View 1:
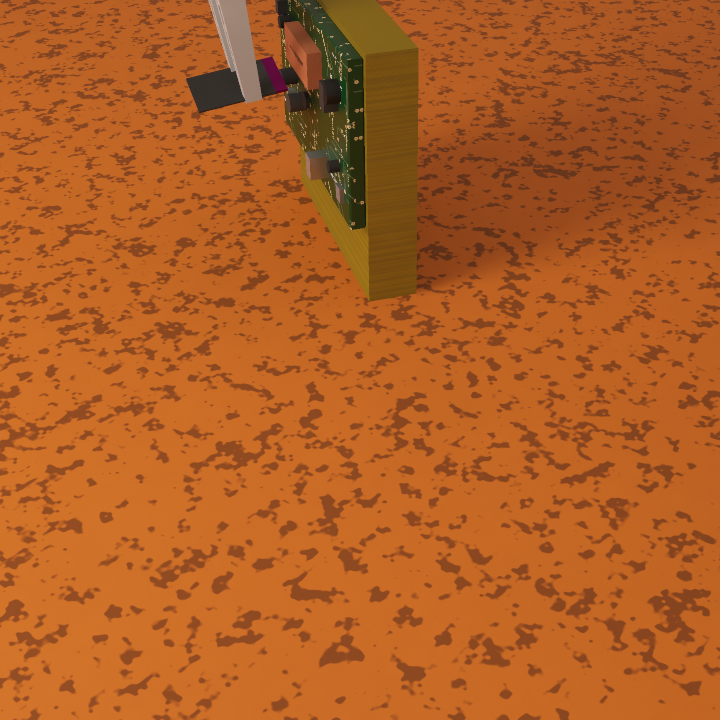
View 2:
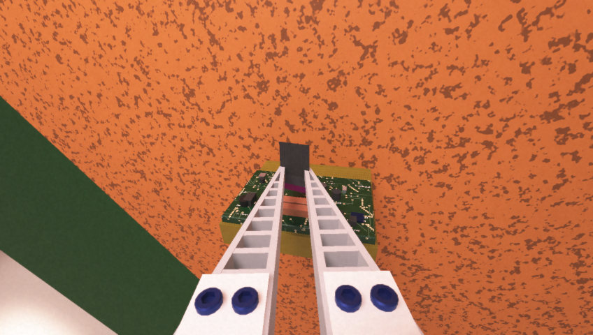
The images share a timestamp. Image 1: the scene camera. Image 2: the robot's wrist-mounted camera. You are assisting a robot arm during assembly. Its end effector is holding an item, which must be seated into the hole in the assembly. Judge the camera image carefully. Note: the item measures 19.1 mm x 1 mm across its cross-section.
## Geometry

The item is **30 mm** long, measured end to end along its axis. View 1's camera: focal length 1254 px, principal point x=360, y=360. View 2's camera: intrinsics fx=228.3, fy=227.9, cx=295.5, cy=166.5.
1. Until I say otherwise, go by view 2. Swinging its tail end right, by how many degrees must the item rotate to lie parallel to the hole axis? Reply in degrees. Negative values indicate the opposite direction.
-1
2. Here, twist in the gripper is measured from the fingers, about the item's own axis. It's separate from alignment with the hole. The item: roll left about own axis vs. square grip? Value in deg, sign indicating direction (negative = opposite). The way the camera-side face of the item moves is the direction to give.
27
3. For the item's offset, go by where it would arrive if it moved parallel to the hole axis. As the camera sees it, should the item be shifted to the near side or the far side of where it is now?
the near side
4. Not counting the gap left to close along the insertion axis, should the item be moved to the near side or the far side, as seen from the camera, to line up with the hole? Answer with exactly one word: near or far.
near
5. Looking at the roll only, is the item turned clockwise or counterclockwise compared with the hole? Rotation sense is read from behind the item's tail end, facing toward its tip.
clockwise
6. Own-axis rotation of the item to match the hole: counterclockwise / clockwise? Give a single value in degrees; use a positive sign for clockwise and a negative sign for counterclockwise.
-13
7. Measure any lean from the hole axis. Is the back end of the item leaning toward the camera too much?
No
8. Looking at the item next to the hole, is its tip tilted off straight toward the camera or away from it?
Its tip is tilted off toward the camera.
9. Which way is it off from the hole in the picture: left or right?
Left
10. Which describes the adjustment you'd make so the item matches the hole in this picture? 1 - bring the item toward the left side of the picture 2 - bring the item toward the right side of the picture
2
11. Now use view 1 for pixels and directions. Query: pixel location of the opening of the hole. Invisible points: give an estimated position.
x=295, y=55
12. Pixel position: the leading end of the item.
x=280, y=73
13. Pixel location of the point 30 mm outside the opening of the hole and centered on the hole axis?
x=206, y=66
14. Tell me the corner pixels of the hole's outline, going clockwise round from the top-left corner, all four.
x=288, y=43, x=302, y=64, x=303, y=68, x=288, y=47
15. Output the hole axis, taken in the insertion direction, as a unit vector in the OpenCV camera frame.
[0.96, -0.18, 0.22]
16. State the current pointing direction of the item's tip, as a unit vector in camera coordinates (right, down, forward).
[0.95, -0.28, 0.16]
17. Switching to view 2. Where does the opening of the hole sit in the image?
x=297, y=203
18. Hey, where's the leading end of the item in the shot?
x=294, y=190
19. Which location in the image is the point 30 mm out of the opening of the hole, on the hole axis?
x=295, y=159
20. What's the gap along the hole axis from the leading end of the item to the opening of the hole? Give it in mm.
6.2 mm
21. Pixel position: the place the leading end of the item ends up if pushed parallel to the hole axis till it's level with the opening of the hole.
x=295, y=198
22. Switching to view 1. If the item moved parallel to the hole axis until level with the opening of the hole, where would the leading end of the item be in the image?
x=298, y=71
